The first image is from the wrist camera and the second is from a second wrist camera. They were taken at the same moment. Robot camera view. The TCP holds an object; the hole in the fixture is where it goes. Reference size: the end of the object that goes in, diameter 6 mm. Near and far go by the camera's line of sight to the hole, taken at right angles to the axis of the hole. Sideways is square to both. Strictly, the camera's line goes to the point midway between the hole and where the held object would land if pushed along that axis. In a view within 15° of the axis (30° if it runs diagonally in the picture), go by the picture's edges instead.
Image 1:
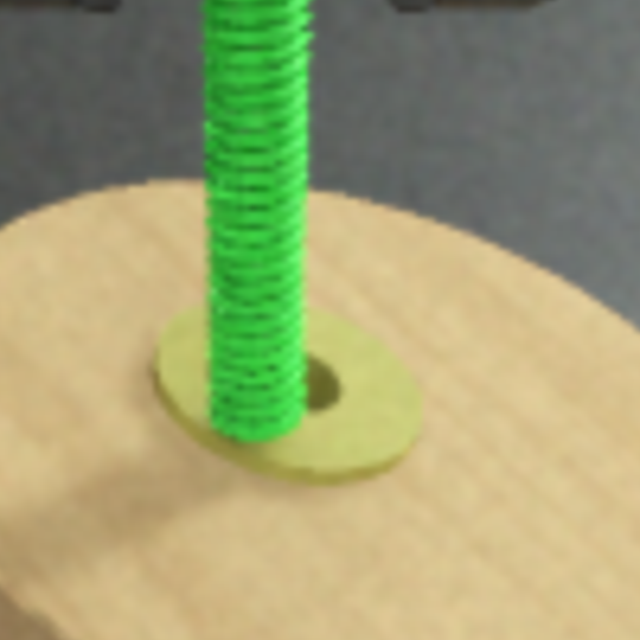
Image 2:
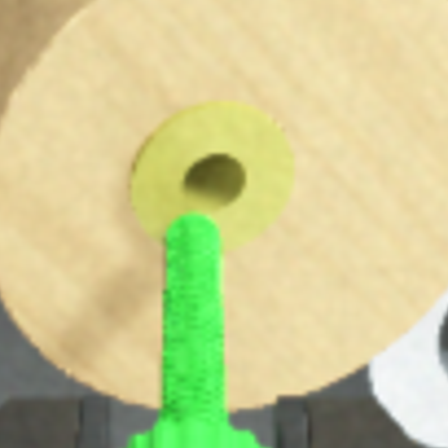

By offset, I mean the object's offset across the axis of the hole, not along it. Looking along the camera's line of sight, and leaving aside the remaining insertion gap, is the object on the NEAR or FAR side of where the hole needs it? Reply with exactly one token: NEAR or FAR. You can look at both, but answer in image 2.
FAR
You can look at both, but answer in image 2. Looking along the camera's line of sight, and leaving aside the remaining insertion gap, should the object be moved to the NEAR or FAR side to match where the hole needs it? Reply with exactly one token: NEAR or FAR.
NEAR
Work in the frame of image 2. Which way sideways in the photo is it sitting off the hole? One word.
left
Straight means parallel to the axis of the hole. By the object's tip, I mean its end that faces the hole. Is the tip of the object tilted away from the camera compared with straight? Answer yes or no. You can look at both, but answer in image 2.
yes
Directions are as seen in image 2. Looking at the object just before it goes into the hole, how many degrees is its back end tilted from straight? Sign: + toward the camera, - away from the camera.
+6°
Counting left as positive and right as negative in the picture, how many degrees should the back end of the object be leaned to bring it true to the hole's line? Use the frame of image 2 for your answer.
-13°
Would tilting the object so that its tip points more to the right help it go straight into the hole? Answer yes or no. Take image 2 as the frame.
no
